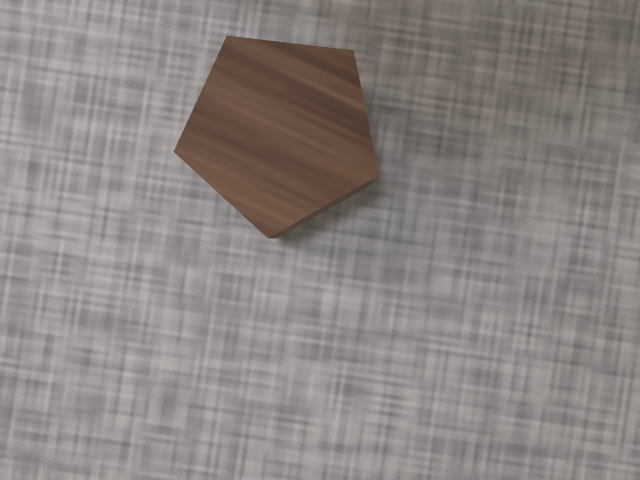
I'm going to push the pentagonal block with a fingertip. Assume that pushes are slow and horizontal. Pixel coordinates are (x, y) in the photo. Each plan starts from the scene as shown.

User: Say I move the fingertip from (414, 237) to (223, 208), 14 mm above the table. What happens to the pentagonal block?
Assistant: It slides, and turns clockwise by about 30° (seen from above).

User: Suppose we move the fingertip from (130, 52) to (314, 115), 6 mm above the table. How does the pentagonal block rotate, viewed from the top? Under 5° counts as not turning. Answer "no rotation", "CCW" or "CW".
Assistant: CW

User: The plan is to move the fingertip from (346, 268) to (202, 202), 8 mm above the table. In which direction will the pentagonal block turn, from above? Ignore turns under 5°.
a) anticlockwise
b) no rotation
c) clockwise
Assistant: c

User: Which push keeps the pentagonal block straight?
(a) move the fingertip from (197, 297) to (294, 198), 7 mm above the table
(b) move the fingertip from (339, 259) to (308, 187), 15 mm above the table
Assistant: (b)

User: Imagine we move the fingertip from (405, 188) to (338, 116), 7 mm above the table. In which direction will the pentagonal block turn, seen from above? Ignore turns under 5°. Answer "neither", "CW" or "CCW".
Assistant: CCW

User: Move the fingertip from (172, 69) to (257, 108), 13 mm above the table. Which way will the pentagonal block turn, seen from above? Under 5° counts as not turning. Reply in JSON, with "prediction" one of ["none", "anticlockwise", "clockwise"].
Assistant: {"prediction": "clockwise"}

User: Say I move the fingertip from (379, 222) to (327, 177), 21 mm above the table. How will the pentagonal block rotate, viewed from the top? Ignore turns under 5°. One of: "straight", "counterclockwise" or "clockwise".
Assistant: straight
